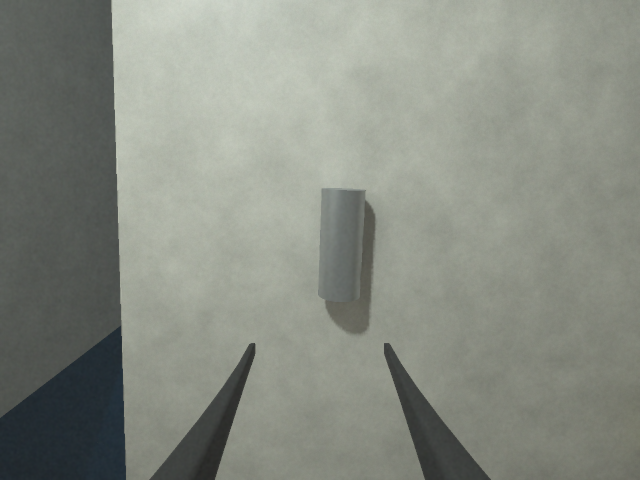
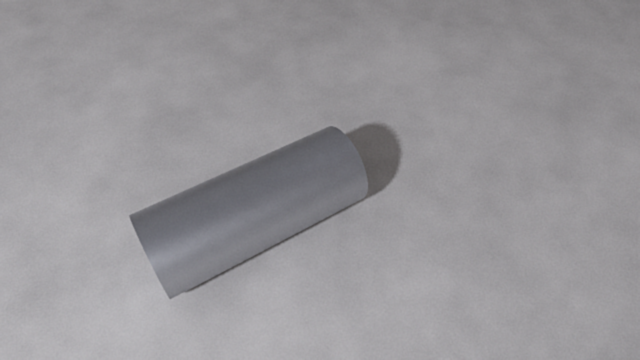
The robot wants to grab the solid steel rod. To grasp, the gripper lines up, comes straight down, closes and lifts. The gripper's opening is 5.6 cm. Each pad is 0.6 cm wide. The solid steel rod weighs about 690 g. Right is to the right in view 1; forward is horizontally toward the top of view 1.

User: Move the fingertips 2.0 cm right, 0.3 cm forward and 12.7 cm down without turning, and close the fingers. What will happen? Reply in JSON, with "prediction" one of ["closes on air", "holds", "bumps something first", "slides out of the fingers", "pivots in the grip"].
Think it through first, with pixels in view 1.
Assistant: Open fingertips: [309, 267] and [380, 266]
Their height above the table: 3.8 cm
Way in: clear.
Between the pads: nothing. They close 0.2 cm short of it.
Answer: {"prediction": "closes on air"}

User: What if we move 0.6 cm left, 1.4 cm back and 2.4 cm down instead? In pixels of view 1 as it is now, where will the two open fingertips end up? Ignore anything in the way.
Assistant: [251, 350] and [362, 350]

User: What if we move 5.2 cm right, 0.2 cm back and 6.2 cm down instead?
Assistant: [359, 301] and [451, 301]
